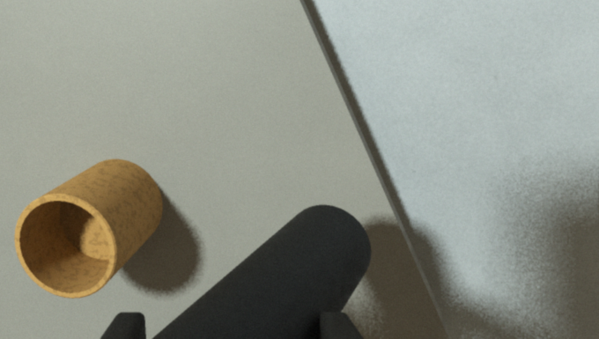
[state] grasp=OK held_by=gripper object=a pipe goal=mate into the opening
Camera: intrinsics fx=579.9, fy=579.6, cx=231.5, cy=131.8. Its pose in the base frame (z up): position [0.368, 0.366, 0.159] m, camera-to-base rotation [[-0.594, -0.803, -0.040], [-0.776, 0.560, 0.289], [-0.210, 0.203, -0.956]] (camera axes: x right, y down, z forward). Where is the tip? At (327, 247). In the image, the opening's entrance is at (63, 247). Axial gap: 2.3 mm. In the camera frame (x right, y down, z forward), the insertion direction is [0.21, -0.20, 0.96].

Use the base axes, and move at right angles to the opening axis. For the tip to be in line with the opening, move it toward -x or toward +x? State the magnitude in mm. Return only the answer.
31.3 mm +x
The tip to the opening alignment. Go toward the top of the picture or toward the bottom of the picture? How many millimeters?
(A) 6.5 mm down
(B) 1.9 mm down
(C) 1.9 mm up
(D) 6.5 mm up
A
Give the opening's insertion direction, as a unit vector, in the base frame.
[0.00, 0.00, -1.00]
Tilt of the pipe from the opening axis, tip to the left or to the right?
Right
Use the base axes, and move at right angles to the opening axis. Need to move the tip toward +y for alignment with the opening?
Yes
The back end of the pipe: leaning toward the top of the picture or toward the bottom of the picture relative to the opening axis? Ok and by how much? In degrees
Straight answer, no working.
1° up
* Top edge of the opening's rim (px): (60, 200)
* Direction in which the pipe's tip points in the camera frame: [0.44, -0.17, 0.88]
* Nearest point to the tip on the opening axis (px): (58, 251)
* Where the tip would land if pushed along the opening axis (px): (328, 242)
